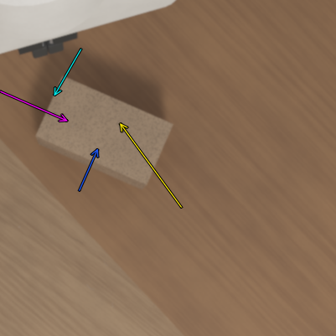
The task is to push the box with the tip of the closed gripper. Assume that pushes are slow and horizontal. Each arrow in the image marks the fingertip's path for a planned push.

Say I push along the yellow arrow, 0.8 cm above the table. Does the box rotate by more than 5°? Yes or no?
Yes
